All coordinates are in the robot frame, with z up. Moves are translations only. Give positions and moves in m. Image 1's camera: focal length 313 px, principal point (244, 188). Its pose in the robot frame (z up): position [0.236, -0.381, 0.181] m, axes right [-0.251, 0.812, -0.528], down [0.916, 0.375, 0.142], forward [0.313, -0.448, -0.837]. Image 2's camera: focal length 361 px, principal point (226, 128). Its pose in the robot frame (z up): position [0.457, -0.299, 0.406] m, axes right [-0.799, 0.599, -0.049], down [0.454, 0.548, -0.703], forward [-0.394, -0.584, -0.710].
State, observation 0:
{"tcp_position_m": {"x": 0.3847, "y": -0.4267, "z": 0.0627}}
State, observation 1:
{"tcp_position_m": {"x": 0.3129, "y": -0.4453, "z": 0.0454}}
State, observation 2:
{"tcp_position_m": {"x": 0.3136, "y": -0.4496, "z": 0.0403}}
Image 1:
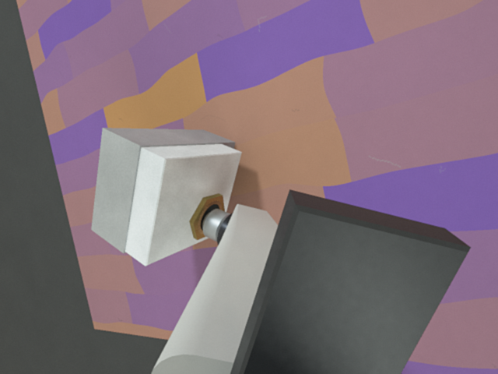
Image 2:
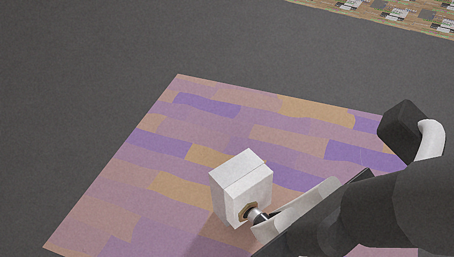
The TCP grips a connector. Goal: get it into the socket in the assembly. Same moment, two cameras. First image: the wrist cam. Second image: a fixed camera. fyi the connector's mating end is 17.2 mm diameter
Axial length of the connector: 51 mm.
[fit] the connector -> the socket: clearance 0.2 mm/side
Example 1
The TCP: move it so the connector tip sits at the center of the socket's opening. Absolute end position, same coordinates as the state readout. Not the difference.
{"x": 0.3142, "y": -0.4532, "z": 0.0349}
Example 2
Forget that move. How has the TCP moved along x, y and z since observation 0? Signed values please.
{"x": -0.0711, "y": -0.0229, "z": -0.0224}
